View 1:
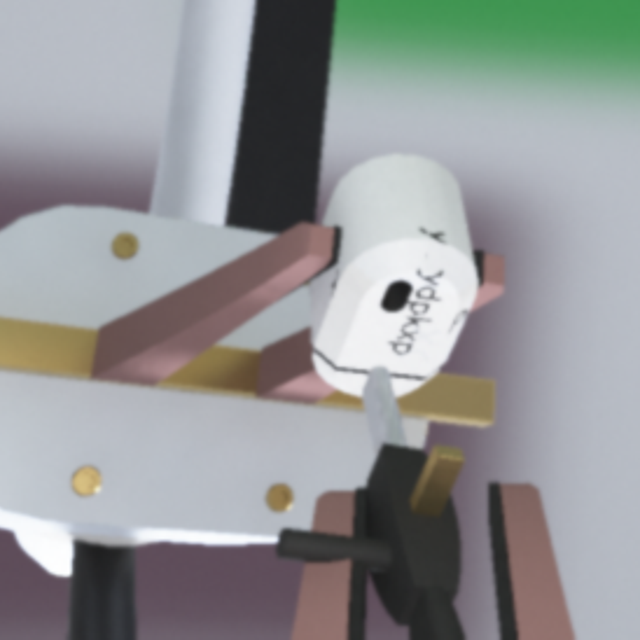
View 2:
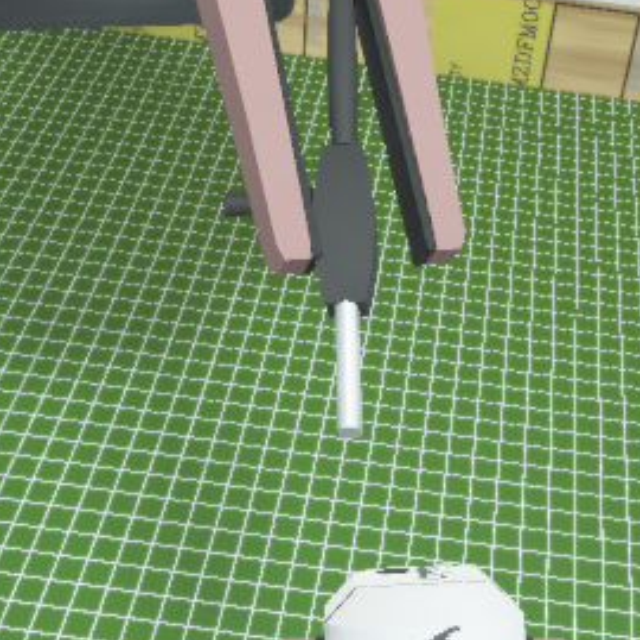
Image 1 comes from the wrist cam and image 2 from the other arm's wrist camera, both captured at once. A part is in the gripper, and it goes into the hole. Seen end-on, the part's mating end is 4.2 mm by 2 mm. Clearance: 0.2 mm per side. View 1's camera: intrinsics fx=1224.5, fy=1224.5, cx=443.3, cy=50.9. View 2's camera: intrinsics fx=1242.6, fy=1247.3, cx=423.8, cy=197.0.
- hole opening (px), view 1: (396, 296)
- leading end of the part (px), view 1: (375, 381)
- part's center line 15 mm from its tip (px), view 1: (401, 492)
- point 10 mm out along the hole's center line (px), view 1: (405, 371)
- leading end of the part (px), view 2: (349, 433)
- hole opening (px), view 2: (392, 571)
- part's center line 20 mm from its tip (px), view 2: (345, 223)
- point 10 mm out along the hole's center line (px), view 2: (388, 452)
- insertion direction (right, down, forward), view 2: [0.04, 0.98, -0.20]
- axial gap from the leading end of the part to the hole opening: 11.8 mm
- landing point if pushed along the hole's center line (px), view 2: (353, 573)
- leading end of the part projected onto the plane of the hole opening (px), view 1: (366, 292)
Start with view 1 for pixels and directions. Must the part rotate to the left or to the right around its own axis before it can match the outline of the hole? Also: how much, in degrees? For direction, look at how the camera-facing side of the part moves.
5° left
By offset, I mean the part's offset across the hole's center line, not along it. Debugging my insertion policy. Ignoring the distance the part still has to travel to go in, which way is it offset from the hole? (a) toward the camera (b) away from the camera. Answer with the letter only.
a
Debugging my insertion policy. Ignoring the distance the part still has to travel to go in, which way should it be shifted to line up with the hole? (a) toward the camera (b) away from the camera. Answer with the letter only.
b
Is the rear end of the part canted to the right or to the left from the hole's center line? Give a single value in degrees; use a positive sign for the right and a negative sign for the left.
5
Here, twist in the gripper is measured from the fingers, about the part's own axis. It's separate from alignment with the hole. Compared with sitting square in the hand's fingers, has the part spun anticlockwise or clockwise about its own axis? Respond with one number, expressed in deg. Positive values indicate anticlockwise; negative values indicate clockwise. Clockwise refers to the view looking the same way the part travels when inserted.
-22
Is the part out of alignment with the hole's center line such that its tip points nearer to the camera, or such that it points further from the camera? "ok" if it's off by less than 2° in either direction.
further
